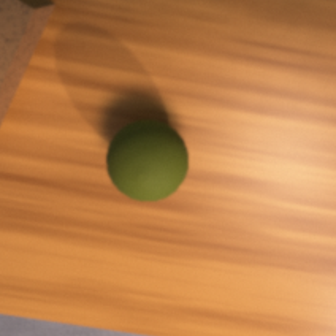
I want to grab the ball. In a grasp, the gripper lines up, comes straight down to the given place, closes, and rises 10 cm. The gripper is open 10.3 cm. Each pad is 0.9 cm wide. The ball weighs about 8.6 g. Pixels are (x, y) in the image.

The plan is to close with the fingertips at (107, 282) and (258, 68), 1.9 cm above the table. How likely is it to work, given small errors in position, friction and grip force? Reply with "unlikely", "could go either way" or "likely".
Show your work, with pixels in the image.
Way in: clear.
The fingers overlap it by 0.8 cm from their tips.
They meet a corner or a slope.
That's too steep for friction to hold.
Answer: unlikely
